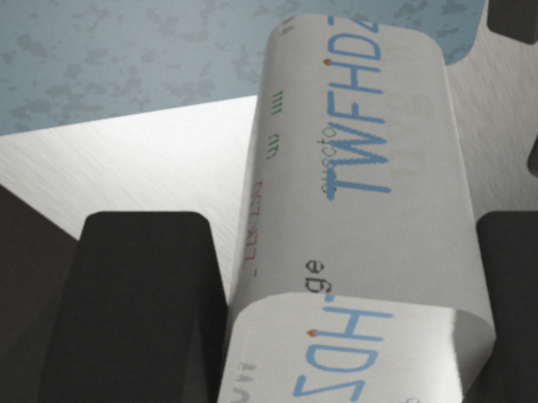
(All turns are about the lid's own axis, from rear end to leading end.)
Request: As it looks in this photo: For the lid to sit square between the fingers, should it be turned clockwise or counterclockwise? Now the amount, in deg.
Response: 12° counterclockwise
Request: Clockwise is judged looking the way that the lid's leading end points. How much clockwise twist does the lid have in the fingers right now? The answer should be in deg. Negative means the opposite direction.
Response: 12
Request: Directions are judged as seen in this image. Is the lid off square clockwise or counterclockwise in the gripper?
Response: Clockwise
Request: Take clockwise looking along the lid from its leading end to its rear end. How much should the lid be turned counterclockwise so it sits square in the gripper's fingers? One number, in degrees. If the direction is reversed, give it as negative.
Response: -12
